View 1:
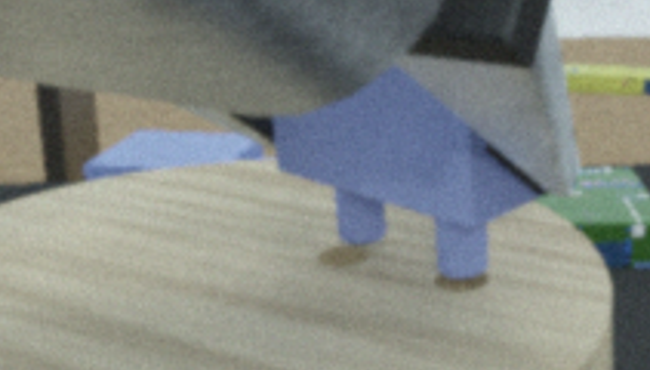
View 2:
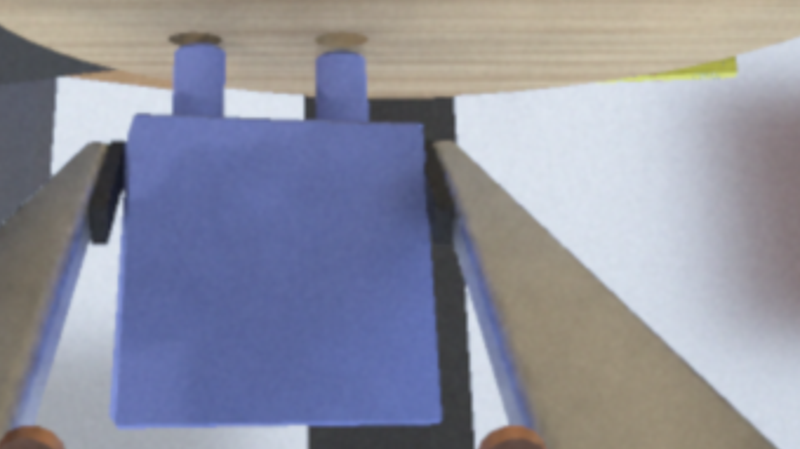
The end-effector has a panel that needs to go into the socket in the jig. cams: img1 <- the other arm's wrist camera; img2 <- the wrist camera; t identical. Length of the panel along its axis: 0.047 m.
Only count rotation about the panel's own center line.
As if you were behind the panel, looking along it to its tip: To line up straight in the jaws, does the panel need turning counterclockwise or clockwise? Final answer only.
counterclockwise
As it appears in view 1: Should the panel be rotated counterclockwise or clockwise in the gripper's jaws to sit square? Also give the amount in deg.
counterclockwise, 11°
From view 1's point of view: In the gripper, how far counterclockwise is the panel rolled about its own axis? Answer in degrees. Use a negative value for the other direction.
-11
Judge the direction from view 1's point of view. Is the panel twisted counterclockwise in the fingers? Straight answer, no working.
no
